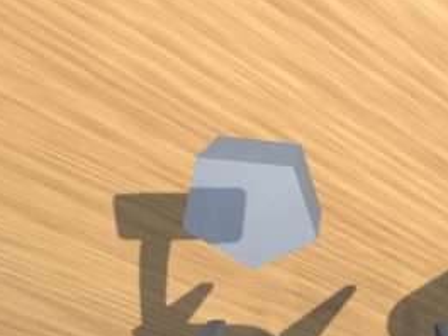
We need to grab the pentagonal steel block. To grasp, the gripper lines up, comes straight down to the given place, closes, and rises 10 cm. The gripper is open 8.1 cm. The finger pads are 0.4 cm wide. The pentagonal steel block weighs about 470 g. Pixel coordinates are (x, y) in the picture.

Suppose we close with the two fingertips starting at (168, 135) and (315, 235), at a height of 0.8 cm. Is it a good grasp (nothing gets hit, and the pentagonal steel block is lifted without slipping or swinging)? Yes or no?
Yes
